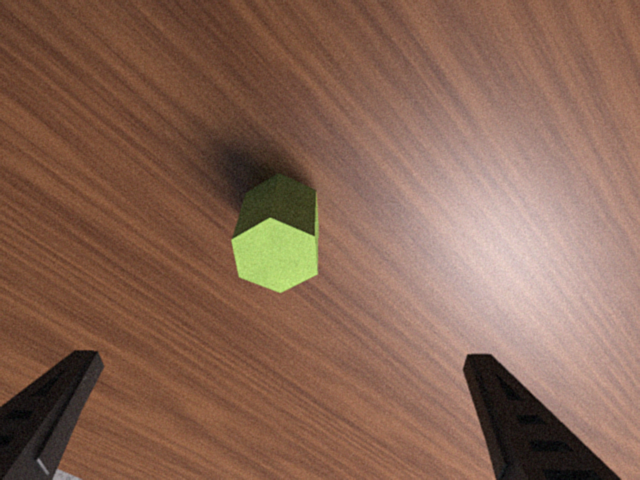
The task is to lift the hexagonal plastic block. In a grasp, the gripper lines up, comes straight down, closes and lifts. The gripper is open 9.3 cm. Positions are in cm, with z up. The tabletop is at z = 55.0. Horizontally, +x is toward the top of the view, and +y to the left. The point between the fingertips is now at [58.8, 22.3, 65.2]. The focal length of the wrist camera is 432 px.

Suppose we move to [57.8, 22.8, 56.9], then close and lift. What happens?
It's held firmly, and lifts cleanly.

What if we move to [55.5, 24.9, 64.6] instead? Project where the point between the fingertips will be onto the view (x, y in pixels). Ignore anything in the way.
[208, 414]

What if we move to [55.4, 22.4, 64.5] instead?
[288, 412]

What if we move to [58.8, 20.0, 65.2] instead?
[373, 360]

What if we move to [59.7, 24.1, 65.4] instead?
[209, 342]

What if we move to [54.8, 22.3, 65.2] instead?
[291, 447]

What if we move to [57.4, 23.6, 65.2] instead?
[240, 394]

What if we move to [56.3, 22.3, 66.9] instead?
[282, 477]

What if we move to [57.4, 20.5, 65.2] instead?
[353, 396]
